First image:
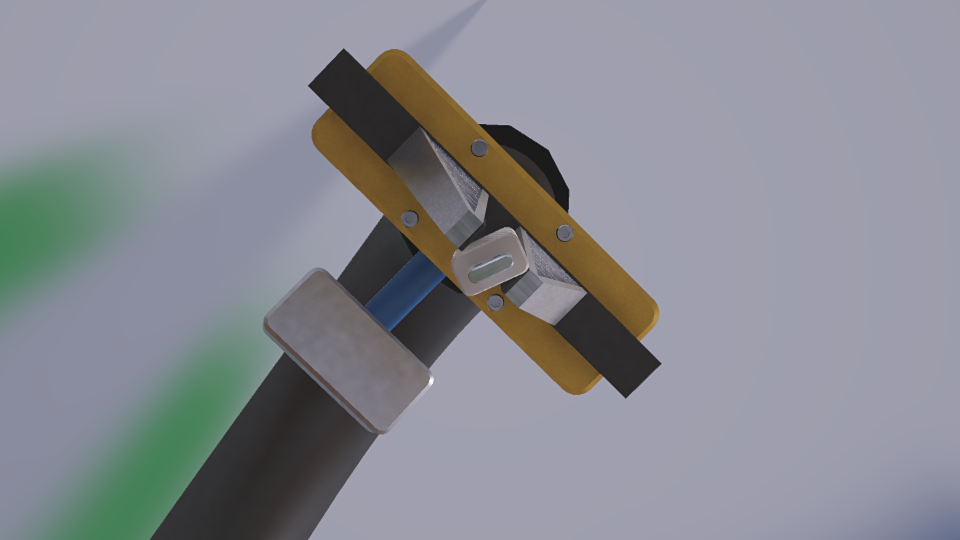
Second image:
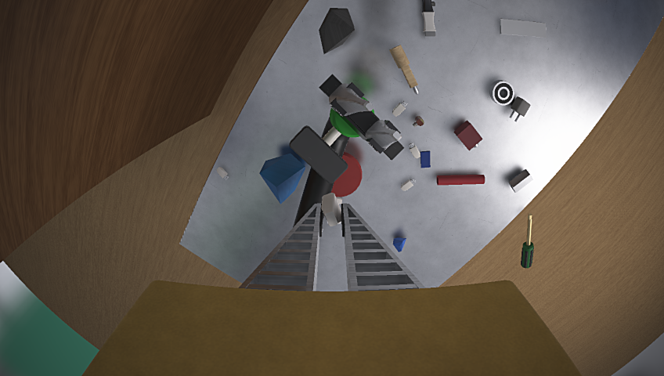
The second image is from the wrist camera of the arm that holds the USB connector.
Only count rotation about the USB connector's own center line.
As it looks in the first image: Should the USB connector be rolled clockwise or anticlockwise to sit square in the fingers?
Anticlockwise
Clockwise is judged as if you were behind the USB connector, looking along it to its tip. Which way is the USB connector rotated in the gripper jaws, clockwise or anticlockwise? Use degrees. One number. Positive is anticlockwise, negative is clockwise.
20.9
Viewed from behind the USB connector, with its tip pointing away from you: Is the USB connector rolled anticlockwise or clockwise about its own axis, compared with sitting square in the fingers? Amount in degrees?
20.9° anticlockwise
